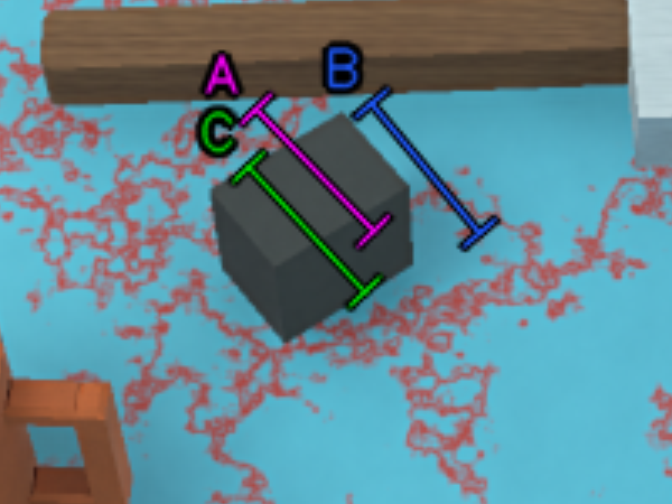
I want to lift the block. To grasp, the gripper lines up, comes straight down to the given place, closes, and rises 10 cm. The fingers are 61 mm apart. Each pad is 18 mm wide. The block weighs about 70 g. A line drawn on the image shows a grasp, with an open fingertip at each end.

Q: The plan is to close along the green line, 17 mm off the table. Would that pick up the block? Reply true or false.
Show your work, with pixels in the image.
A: Open fingertips: (248, 167) and (364, 291)
Way in: clear.
The fingers overlap it by 27 mm from their tips.
Width at the pads: 35 mm
Once gripped, the pads press on it head-on.
Weight: about 70 g
Center of mass: (313, 227), 1 mm horizontally from the middle of where it's gripped
The pads can hold that.
Answer: true
